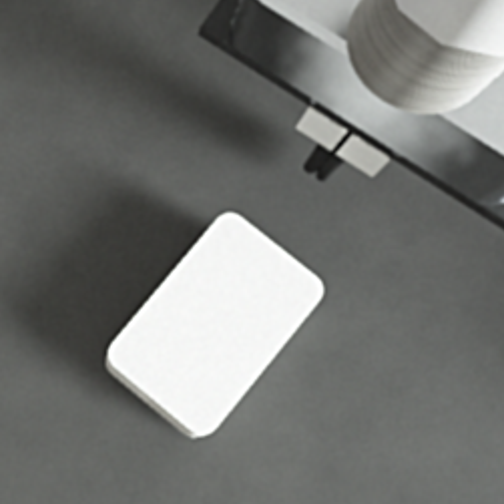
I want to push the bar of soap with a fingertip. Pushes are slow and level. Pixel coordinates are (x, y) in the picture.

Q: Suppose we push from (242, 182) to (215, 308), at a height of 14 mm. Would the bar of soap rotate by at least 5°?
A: No.
